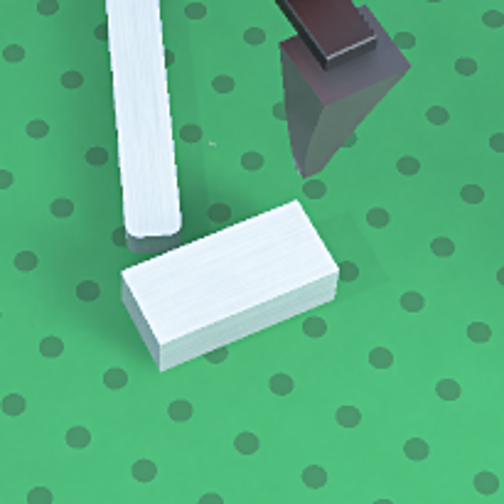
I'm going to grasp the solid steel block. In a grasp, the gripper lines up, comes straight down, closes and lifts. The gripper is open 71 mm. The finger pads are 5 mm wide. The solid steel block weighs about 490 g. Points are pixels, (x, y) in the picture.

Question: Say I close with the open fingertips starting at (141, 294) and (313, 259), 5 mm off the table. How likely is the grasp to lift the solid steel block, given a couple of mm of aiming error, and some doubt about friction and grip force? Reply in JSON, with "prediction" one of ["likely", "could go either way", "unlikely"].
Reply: {"prediction": "unlikely"}
